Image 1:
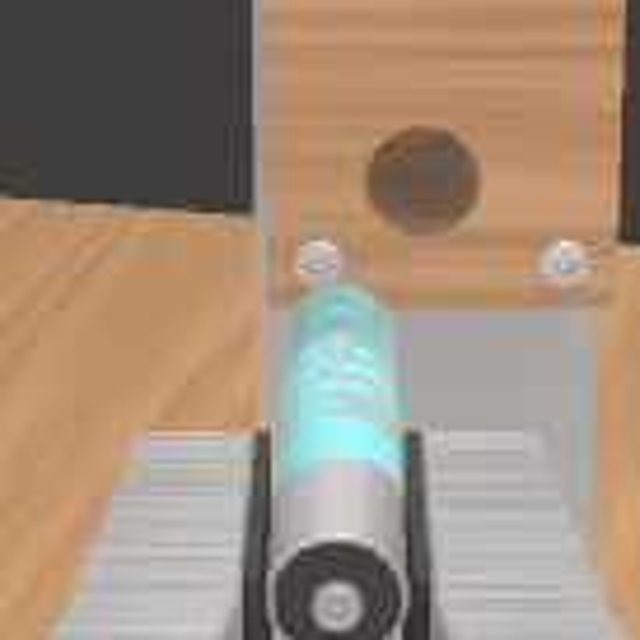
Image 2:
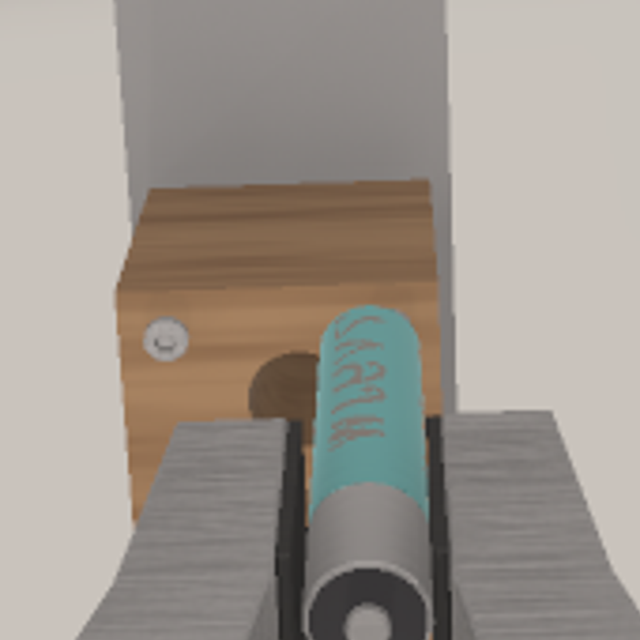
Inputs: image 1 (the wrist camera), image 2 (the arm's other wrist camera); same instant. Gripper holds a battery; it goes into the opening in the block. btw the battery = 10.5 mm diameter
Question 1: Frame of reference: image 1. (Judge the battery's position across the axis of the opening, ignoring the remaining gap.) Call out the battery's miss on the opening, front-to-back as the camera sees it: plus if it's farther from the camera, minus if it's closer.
+11 mm
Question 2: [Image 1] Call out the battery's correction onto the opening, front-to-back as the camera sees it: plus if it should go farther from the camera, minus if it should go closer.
-11 mm
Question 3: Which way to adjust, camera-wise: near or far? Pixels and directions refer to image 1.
Near.
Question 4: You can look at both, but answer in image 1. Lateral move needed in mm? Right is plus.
9 mm
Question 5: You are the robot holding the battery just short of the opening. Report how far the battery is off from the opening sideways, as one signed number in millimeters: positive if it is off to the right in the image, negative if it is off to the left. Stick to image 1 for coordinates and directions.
-9 mm
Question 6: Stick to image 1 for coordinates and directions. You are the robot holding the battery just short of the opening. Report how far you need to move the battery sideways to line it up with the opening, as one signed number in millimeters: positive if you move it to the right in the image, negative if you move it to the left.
+9 mm
